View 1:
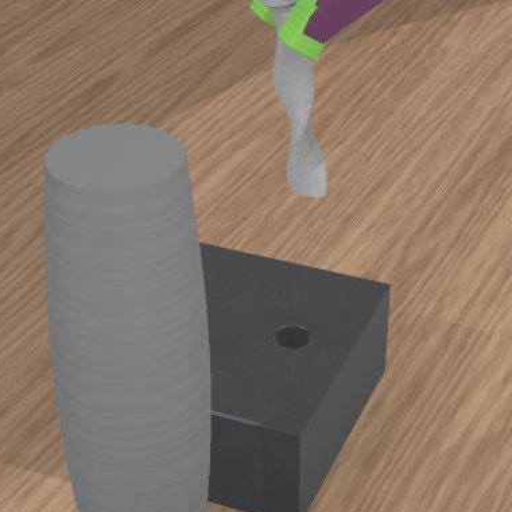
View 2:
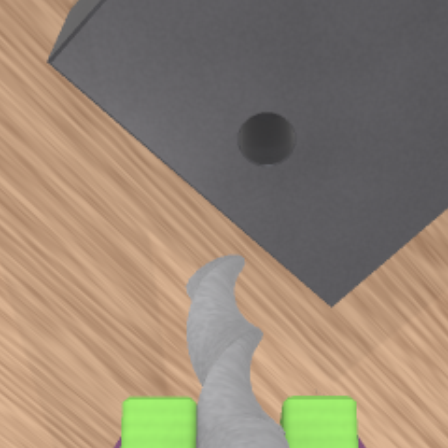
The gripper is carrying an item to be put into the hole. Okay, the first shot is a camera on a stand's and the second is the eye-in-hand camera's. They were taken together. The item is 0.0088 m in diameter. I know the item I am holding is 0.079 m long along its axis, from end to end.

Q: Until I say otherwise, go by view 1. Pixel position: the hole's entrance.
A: [292, 336]
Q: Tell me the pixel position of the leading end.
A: [308, 191]
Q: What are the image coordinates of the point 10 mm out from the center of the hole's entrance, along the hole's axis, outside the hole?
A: [293, 302]
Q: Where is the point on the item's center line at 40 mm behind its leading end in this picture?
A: [284, 18]
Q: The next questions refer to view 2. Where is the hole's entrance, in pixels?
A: [266, 139]
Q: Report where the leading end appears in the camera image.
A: [215, 275]
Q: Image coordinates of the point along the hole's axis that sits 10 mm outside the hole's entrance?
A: [268, 164]
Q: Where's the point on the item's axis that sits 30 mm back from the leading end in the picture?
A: [232, 384]
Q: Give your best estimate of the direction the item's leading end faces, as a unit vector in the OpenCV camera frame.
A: [-0.10, -0.47, 0.88]
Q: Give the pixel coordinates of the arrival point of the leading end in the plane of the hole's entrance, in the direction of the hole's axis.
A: [220, 141]
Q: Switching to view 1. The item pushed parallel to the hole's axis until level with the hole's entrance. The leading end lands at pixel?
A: [305, 353]
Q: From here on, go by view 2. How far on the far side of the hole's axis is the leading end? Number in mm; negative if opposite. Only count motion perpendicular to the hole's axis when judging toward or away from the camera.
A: 0.3
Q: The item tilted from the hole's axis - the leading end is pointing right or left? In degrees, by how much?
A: Left, 5 degrees
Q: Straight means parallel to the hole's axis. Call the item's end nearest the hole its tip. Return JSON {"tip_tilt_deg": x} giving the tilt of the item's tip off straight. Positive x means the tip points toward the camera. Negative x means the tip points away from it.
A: {"tip_tilt_deg": -7}
